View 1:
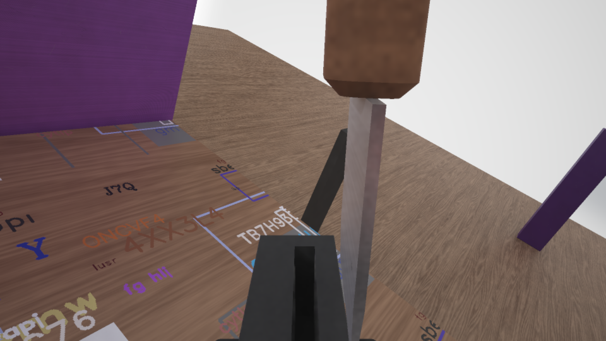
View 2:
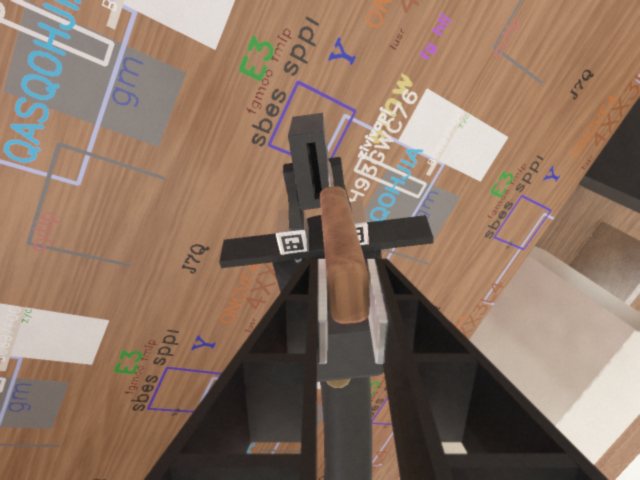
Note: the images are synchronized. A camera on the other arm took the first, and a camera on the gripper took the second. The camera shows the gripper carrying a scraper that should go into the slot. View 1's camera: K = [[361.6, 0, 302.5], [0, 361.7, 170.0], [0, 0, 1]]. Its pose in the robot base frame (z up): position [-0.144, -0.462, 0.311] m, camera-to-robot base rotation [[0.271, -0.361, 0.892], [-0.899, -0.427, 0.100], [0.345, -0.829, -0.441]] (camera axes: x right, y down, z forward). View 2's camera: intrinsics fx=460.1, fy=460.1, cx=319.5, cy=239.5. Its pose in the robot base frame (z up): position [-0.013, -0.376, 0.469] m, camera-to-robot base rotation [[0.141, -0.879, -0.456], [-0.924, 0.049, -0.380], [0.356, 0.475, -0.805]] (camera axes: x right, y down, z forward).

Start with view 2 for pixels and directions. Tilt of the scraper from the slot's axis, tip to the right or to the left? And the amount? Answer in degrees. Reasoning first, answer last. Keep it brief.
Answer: Tip at (330, 185)
50 mm back along its center line: (336, 219)
If it were straight, that would be at (332, 227)
The difference has a component of 3.5 px to the right
At about 2.43 px/mm, that's 3.5 / 2.43 = 1.4 mm
Its rear end leans asin(1.4 / 50) = 2° that way, so its tip points to the left
Answer: 2 degrees left

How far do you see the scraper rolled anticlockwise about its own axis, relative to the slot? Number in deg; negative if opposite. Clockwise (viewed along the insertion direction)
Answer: -3

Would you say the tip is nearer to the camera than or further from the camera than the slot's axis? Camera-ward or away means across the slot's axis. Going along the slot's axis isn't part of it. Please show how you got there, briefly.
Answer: View 2: tip at (330, 185), slot at (314, 171)
View 1: tip at (346, 297), slot at (305, 290)
Let g be the gap along the axis, d the offset away from view 2's camera, and s the offset to the right in view 2
s ≈ 7.7 mm
In view 2 it looks 6.7 mm out along the axis: 0.31 g + 0.95 d - 0.05 s = 6.7
In view 1 it looks -1.0 mm out along the axis: 0.77 g - 0.64 d - 0.07 s = -1.0
Solving: g = 4.4 mm, d = 6.0 mm
Answer: further

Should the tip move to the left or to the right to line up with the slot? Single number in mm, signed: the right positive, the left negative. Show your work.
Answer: Tip at (330, 185), slot at (314, 171)
Gap along the axis ≈ 4.4 mm
Pushed straight in, it lands at (330, 182)
Its miss has a component of 14.9 px to the right
Scale that way ≈ 1.94 px/mm
Offset = 14.9 / 1.94 = 7.7 mm
Answer: -7.7

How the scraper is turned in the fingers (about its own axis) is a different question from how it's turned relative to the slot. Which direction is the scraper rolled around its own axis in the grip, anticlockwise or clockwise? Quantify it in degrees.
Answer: 5 degrees anticlockwise

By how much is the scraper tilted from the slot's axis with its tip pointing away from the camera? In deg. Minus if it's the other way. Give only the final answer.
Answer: 4

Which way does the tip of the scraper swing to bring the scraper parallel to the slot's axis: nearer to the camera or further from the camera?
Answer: nearer

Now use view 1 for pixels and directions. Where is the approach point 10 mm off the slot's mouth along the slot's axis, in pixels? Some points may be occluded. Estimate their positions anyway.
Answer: (305, 246)

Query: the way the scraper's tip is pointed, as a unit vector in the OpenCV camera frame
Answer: [-0.04, 0.95, 0.30]

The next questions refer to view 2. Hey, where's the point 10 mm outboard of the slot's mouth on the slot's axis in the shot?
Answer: (314, 178)

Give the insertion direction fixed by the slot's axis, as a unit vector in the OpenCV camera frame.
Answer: [0.00, -0.45, 0.89]

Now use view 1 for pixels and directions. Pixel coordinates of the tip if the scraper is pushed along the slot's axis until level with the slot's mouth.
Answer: (345, 317)
